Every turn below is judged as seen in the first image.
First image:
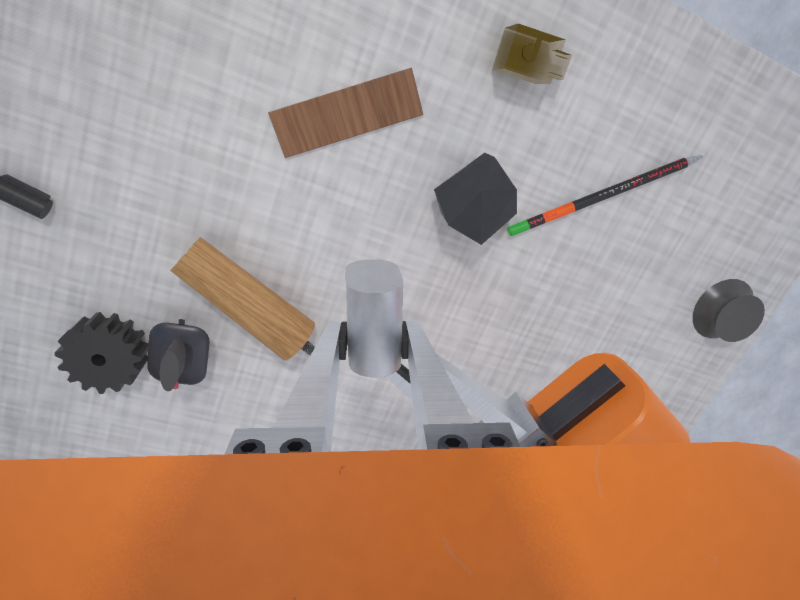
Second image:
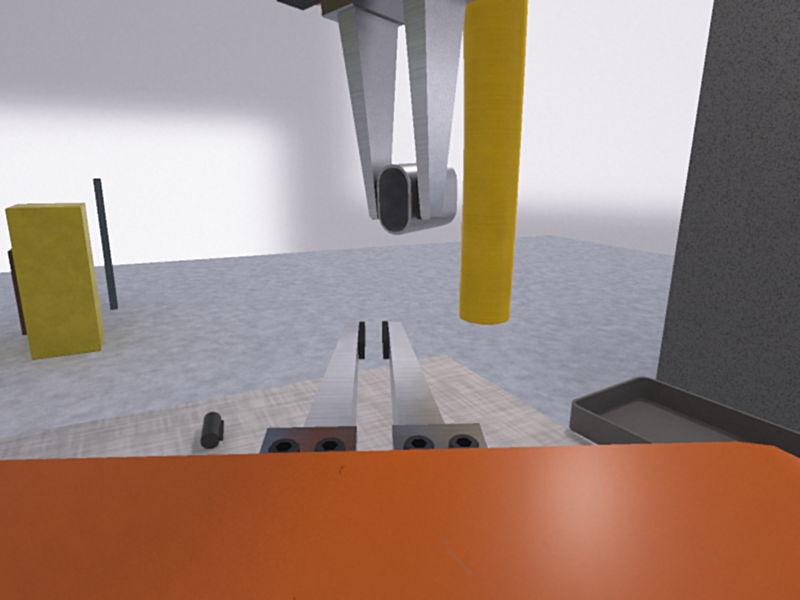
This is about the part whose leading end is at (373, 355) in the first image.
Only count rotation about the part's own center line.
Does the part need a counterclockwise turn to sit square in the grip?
No
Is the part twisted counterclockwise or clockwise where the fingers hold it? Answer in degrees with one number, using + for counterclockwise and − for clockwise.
+5
